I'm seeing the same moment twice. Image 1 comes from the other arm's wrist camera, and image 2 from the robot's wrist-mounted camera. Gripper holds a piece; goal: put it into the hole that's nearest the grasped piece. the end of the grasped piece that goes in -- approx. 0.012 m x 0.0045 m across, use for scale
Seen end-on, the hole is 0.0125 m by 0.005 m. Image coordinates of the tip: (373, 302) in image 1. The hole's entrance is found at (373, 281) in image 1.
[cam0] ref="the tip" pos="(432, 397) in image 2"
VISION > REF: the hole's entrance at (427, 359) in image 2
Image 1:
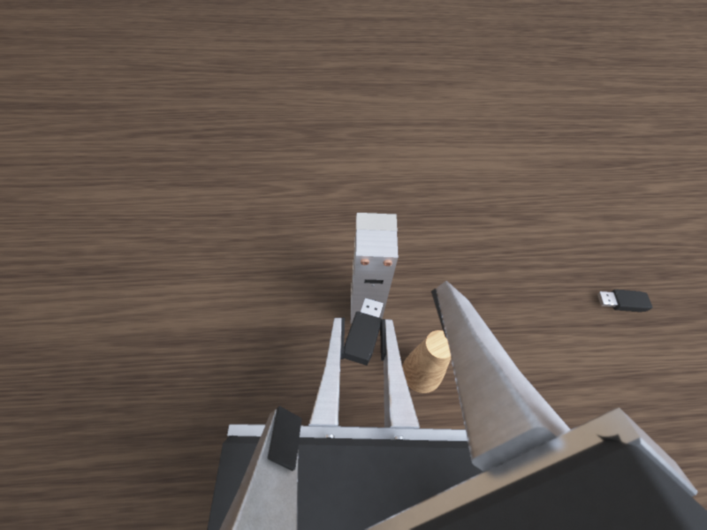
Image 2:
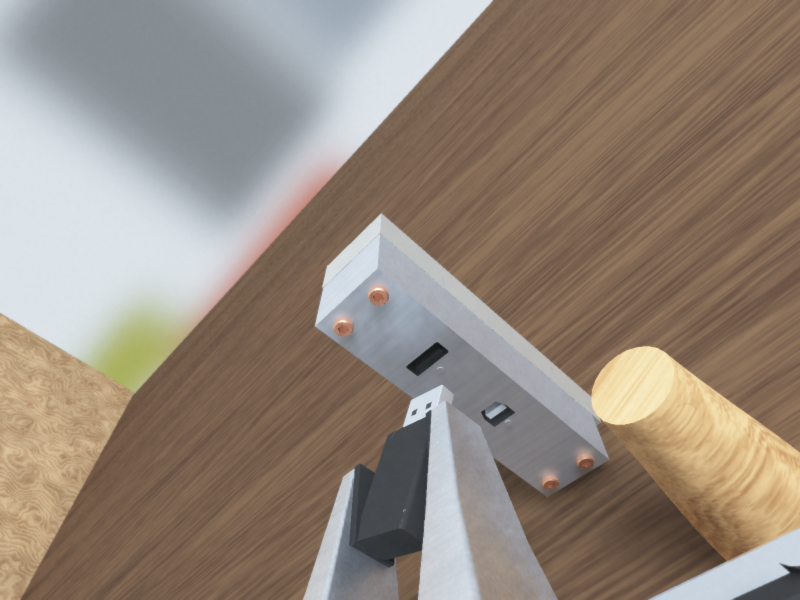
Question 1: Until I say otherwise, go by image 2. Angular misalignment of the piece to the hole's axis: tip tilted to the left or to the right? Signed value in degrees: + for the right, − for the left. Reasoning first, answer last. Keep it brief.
Tip at (432, 397)
30 mm back along its center line: (404, 499)
If it were straight, that would be at (438, 491)
The difference has a component of 34.8 px to the left
At about 4.57 px/mm, that's 34.8 / 4.57 = 7.6 mm
Its tail end leans asin(7.6 / 30) = 15° that way, so its tip points to the right
Final answer: 15
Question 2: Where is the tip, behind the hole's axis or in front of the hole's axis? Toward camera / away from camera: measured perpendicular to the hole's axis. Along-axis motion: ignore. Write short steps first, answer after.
Image 2: tip at (432, 397), hole at (427, 359)
Image 1: tip at (373, 302), hole at (373, 281)
Let g be the gap along the axis, d the offset away from image 2's camera, and s the offset to the right in image 2
s ≈ 0.8 mm
In image 2 it looks 9.8 mm out along the axis: 0.62 g + 0.78 d = 9.8
In image 1 it looks 13.3 mm out along the axis: 0.87 g + 0.34 d + 0.37 s = 13.3
Solving: g = 14.6 mm, d = 1.0 mm
Final answer: Behind
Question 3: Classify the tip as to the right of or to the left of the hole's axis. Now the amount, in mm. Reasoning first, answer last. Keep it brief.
Tip at (432, 397), hole at (427, 359)
Gap along the axis ≈ 14.7 mm
Pushed straight in, it lands at (430, 361)
Its miss has a component of 2.7 px to the right
Scale that way ≈ 3.57 px/mm
Offset = 2.7 / 3.57 = 0.8 mm
Final answer: 0.8 mm right
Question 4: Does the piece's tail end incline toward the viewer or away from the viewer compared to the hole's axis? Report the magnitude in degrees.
8° away
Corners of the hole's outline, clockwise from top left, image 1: (364, 279), (383, 280), (382, 283), (364, 283)
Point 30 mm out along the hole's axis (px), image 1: (374, 323)
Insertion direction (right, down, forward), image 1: [0.02, -0.84, 0.54]
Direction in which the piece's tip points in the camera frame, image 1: [0.30, -0.76, 0.58]
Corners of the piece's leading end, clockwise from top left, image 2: (410, 399), (442, 383), (454, 394), (422, 409)
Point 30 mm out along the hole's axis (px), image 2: (431, 438)
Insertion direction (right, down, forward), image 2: [0.00, -0.54, 0.84]
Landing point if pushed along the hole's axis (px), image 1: (373, 282)
